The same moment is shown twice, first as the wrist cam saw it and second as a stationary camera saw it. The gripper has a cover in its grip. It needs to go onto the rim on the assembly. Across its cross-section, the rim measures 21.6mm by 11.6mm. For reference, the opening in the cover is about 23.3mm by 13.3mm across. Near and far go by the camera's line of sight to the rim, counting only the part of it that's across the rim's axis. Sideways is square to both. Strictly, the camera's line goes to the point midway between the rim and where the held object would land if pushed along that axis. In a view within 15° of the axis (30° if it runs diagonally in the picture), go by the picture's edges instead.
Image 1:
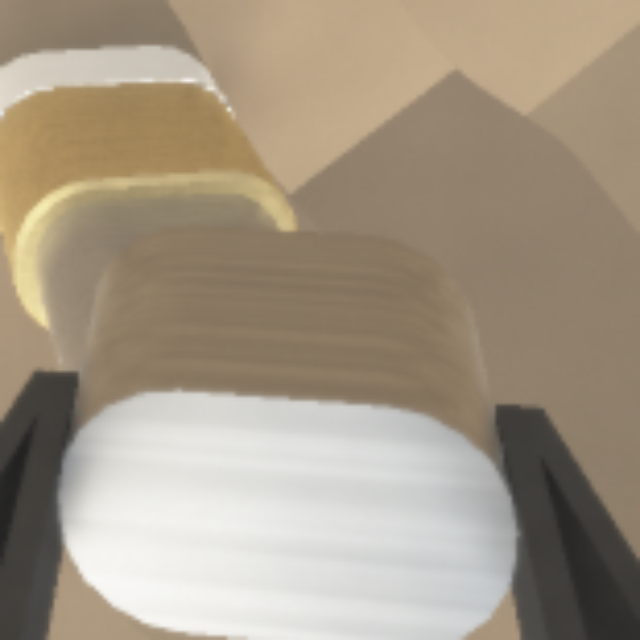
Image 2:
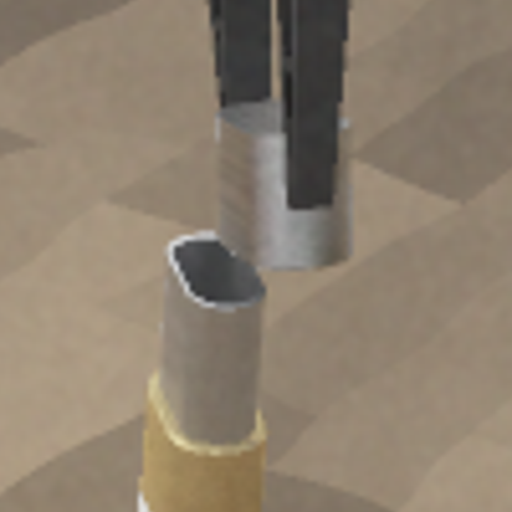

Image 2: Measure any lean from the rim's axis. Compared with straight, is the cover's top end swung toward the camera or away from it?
The top end is swung away from the camera.
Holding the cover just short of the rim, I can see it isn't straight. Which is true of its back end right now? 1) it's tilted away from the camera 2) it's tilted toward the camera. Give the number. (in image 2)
1
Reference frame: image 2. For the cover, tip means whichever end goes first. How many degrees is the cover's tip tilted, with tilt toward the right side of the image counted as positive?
5°
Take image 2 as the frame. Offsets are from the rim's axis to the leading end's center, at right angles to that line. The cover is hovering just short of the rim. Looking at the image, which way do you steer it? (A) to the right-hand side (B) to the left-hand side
B
